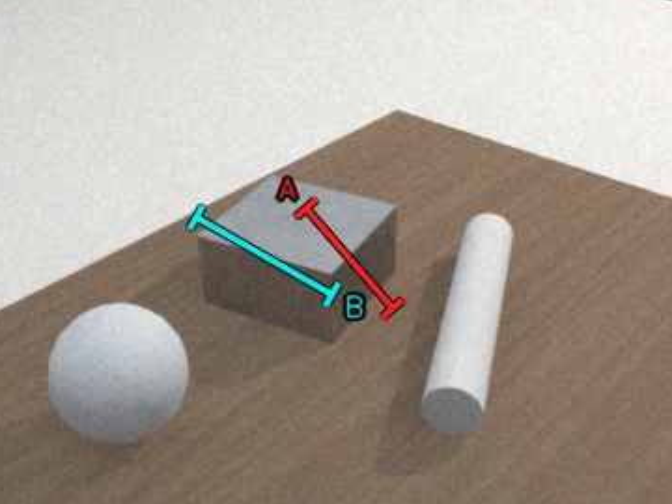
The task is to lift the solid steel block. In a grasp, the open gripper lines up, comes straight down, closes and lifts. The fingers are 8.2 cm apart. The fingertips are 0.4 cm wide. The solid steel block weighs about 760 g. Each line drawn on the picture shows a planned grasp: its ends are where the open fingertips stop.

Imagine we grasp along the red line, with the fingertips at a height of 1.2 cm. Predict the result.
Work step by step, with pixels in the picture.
Open fingertips: (306, 208) and (392, 308)
Way in: clear.
The fingers overlap it by 2.0 cm from their tips.
They meet a corner or a slope.
That's too steep for friction to hold.
Answer: It slips out as the fingers close.
